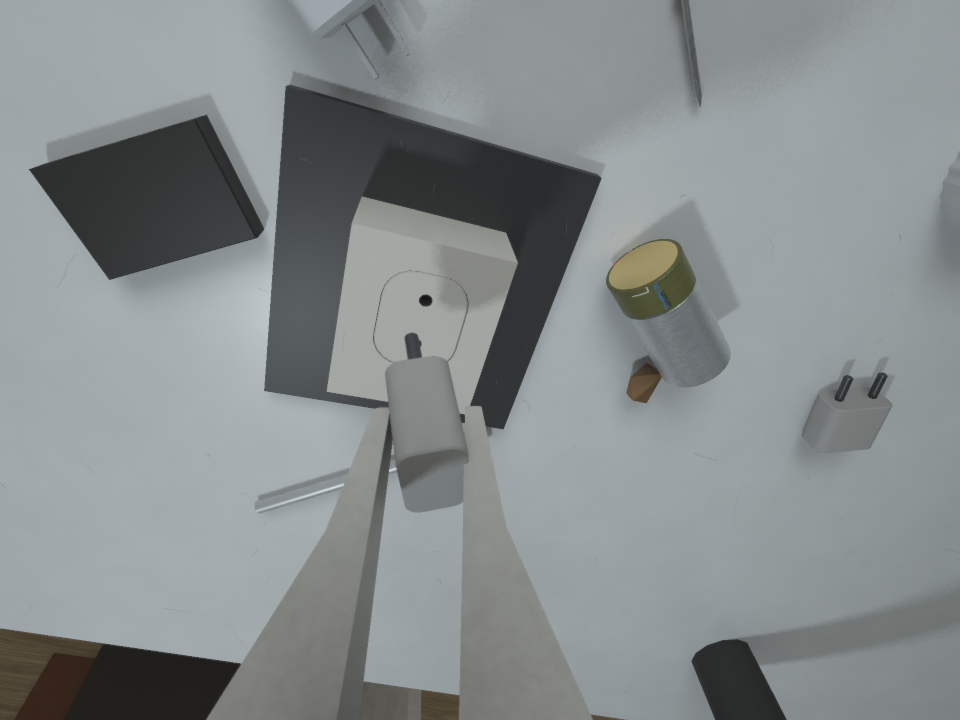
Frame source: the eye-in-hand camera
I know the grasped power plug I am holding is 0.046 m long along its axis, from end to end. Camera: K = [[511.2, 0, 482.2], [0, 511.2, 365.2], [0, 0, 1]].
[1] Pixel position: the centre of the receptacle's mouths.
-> x=420, y=322
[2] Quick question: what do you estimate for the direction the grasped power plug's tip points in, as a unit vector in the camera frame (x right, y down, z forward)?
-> [-0.21, -0.75, 0.62]
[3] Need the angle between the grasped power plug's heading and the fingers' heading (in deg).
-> 13°
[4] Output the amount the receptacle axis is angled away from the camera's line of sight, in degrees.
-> 29°
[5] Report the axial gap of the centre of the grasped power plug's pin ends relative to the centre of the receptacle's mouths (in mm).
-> 30 mm
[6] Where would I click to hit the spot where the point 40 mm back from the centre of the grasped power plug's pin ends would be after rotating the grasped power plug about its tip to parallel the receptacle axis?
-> x=410, y=438
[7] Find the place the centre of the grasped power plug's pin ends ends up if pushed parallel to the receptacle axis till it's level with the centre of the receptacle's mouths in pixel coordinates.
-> x=415, y=313
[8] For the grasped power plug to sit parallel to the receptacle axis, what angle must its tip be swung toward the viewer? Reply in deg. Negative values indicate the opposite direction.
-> -16
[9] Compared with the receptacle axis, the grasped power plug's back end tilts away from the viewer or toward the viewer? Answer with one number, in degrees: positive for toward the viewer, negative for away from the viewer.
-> -16
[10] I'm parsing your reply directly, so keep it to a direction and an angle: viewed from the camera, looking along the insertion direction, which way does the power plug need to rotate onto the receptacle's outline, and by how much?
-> clockwise 17°
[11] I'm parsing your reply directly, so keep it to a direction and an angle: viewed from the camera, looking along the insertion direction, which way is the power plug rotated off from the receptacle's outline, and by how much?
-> counterclockwise 17°
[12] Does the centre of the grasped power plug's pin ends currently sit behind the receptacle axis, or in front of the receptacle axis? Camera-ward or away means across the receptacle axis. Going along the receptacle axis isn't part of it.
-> in front
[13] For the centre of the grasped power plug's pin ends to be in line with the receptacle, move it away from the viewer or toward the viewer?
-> away
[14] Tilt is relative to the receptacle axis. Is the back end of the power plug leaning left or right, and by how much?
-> Right, 8°
